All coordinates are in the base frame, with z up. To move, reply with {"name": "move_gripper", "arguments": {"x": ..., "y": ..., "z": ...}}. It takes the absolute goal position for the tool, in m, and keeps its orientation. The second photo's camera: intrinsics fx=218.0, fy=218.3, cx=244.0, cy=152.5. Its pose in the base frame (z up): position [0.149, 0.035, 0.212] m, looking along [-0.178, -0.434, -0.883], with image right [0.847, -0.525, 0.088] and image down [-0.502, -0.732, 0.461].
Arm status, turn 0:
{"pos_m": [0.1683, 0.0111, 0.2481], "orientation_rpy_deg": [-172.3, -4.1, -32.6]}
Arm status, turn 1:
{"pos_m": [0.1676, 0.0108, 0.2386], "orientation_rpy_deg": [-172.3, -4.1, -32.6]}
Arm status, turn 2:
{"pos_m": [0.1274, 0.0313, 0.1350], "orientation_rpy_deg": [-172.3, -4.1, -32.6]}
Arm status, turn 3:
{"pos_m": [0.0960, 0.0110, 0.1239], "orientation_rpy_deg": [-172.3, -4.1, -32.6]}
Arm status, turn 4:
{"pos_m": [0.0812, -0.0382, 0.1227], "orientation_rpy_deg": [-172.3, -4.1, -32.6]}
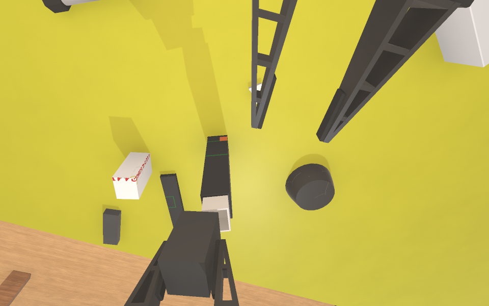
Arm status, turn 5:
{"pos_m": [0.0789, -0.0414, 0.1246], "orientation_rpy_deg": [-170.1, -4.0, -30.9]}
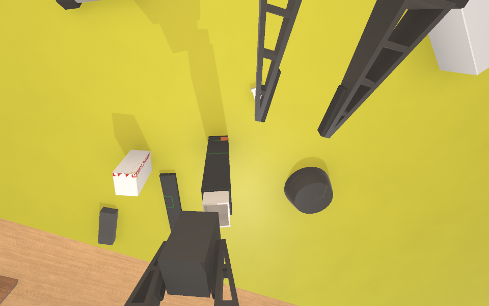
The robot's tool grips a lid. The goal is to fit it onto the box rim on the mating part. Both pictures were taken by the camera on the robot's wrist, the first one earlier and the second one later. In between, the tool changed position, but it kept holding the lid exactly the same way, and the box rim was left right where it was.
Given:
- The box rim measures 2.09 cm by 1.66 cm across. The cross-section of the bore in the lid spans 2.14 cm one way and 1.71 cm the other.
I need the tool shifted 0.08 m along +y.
{"name": "move_gripper", "arguments": {"x": 0.0789, "y": 0.0386, "z": 0.1246}}

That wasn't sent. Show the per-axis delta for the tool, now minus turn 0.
[-0.0894, -0.0525, -0.1235]

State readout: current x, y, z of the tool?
[0.0789, -0.0414, 0.1246]
